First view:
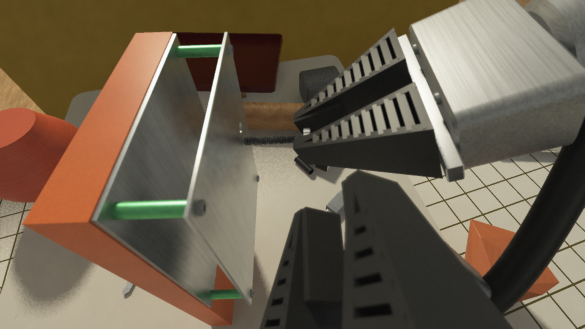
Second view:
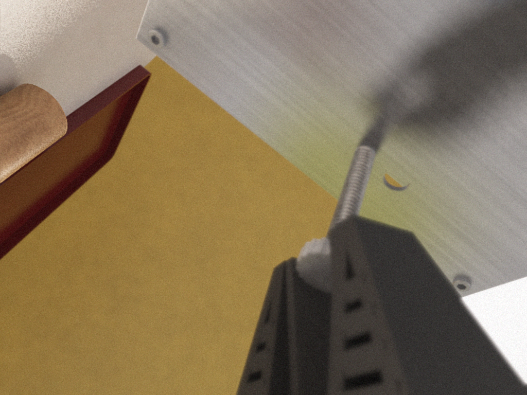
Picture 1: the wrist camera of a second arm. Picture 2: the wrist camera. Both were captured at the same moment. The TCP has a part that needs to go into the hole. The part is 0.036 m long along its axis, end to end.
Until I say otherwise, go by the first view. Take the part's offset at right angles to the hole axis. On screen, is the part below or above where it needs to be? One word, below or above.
below
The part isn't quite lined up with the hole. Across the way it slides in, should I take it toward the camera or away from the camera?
toward
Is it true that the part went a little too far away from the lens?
Yes
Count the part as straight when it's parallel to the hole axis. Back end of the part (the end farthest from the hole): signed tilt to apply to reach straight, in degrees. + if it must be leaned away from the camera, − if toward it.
4.1°
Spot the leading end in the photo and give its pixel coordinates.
x=244, y=141
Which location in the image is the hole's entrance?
x=240, y=127
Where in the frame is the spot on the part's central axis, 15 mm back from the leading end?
x=271, y=140
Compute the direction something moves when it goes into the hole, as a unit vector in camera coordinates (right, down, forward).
[-1.00, 0.04, 0.00]
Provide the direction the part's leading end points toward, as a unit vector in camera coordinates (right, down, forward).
[-1.00, 0.03, 0.07]
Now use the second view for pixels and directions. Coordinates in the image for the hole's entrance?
x=396, y=181
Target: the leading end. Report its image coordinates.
x=365, y=153
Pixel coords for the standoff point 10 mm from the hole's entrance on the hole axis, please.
x=387, y=208
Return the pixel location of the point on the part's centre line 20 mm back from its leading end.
x=346, y=212
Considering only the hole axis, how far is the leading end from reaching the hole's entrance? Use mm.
0 mm
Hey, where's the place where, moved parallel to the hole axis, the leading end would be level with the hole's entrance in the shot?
x=365, y=152
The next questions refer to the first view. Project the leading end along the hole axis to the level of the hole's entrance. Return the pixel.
x=243, y=141
